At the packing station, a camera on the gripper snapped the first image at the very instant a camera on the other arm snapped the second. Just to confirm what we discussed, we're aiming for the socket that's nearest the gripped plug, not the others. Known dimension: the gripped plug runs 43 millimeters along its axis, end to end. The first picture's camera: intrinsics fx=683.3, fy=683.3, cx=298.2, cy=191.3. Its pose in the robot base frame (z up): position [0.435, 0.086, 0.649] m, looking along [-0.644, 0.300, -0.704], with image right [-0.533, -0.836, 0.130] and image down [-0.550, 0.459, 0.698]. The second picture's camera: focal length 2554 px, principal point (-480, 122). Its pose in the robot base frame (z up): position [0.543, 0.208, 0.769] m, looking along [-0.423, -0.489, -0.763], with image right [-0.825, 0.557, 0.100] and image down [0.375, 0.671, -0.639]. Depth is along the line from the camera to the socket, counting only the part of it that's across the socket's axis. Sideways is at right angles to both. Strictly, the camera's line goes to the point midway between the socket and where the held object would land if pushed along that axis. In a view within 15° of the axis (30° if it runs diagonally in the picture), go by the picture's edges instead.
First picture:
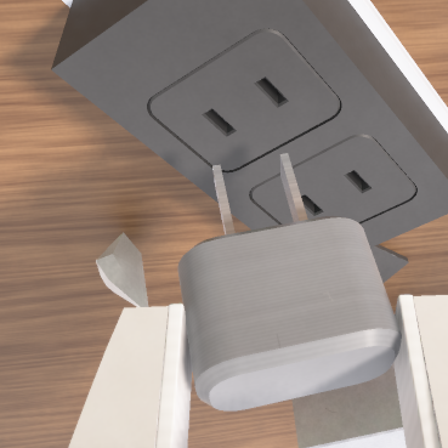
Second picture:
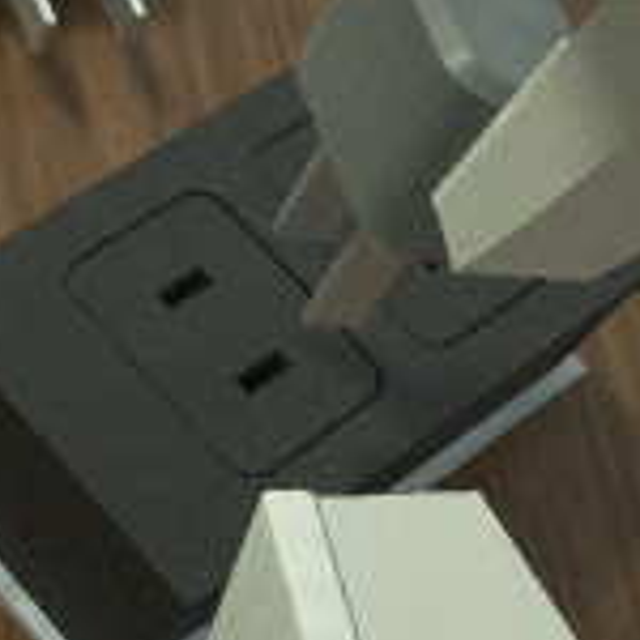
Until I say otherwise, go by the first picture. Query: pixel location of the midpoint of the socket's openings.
(245, 107)

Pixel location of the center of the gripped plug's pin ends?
(250, 168)

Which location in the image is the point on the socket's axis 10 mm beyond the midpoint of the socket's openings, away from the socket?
(244, 144)

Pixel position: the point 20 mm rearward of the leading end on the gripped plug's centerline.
(272, 255)

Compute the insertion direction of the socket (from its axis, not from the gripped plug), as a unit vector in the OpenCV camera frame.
[-0.05, -0.74, 0.67]

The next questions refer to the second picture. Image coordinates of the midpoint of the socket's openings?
(224, 329)

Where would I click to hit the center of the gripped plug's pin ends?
(313, 279)

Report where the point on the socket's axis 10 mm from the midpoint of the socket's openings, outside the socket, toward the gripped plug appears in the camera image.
(260, 283)

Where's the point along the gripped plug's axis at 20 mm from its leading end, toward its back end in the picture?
(393, 151)

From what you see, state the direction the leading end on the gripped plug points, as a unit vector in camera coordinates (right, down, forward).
[-0.21, 0.70, 0.68]

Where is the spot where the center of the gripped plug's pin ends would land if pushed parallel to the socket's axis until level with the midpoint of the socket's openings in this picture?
(275, 326)

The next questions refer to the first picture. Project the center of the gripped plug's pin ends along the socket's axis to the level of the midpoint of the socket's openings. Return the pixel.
(250, 131)

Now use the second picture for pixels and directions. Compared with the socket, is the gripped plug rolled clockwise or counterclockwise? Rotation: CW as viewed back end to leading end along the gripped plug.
Clockwise

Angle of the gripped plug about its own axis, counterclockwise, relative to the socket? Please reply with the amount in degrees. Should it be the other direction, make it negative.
-35

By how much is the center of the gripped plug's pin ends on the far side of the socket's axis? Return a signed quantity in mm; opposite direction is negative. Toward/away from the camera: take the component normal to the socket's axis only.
4.6

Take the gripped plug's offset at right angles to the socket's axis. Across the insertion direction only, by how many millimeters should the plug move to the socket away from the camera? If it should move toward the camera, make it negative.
-4.6 mm

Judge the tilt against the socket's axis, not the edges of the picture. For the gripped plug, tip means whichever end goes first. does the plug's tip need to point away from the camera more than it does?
yes

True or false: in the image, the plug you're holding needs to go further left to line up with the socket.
True

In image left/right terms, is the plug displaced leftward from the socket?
No

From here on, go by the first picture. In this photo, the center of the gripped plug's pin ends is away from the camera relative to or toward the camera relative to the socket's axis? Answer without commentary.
Away

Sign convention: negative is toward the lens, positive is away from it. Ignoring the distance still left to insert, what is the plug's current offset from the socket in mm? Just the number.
6.1
